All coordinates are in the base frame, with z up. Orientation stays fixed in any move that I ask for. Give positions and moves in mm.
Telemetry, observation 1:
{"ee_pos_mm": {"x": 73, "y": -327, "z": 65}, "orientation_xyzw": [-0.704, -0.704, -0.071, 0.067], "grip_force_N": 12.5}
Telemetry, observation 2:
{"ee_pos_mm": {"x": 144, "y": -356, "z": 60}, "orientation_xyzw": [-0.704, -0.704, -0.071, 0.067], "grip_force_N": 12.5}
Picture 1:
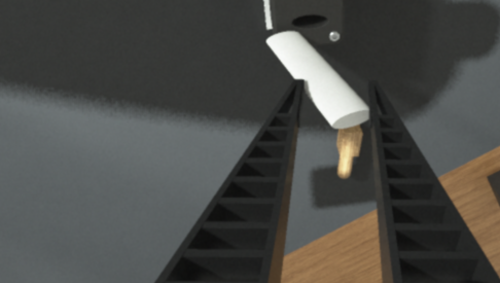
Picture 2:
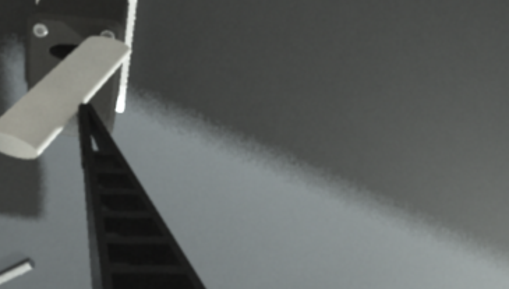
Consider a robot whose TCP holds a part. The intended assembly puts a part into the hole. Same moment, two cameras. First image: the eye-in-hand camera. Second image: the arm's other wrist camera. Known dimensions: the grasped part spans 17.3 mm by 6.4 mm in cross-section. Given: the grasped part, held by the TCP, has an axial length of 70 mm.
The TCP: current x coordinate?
144 mm
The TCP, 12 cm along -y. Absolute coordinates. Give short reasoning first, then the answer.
Now at {"x": 144, "y": -356, "z": 60}
Move by {"x": 0, "y": -120, "z": 0}
x: 144 + 0 = 144
y: -356 - 120 = -476
z: 60 + 0 = 60
=> {"x": 144, "y": -476, "z": 60}
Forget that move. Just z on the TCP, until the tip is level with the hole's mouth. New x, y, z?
{"x": 144, "y": -356, "z": 57}
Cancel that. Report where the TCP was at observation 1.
{"x": 73, "y": -327, "z": 65}
